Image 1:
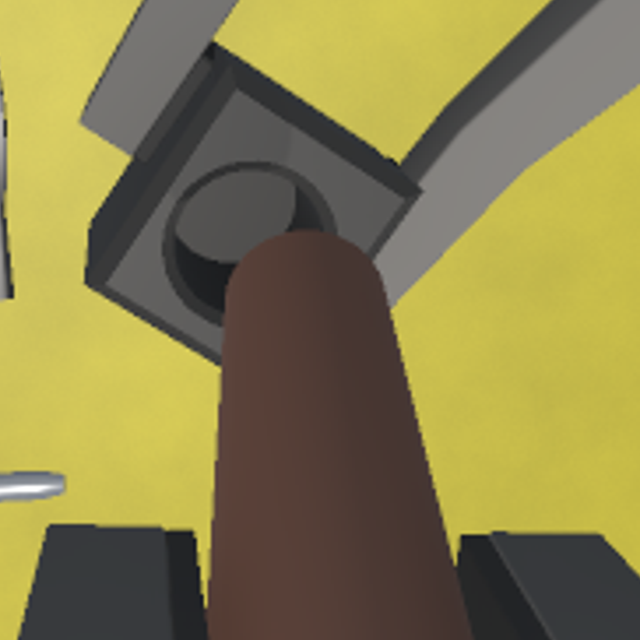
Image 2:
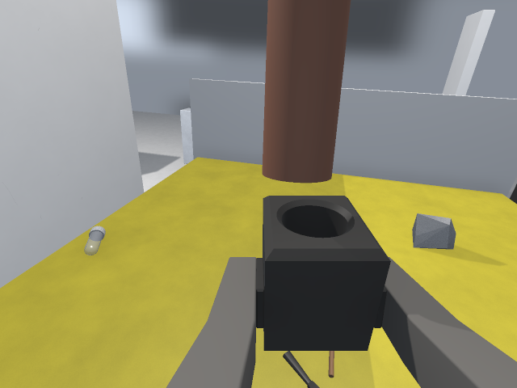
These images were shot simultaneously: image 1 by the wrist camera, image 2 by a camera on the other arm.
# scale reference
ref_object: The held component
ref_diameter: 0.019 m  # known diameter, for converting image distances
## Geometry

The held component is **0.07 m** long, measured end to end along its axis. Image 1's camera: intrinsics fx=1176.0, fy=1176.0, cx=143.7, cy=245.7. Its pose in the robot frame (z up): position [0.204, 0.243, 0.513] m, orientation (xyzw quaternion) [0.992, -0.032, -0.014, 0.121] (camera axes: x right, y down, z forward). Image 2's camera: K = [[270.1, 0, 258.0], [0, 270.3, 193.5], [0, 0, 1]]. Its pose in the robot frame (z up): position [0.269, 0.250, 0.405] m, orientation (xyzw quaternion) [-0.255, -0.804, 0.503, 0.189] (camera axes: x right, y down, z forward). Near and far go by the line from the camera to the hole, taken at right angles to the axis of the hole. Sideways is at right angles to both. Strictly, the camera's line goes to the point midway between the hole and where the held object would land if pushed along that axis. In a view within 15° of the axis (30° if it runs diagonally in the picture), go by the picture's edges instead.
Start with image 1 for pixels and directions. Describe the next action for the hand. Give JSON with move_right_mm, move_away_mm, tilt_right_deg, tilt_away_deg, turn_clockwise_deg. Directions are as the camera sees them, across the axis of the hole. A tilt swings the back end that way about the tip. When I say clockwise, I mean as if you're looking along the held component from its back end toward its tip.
{"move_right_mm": -3.3, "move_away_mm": -5.3, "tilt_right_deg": 8, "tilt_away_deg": -3, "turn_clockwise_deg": 0}

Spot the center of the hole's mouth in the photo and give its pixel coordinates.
(250, 247)

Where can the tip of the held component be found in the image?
(305, 304)

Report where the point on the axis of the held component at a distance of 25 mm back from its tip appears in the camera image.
(314, 410)

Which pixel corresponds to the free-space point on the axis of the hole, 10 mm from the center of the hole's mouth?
(259, 269)

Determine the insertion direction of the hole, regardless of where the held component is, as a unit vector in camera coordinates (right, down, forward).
[-0.02, -0.26, 0.96]

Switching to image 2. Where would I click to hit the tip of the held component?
(296, 174)

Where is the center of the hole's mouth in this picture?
(314, 216)

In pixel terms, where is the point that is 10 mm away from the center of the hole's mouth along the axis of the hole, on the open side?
(317, 185)

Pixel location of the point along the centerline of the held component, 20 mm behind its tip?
(301, 98)

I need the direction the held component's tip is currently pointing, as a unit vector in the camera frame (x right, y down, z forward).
[-0.03, 0.96, 0.28]

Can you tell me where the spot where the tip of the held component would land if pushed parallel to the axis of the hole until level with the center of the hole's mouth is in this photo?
(293, 215)

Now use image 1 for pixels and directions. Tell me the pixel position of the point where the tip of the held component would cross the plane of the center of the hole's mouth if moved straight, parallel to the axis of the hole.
(289, 273)
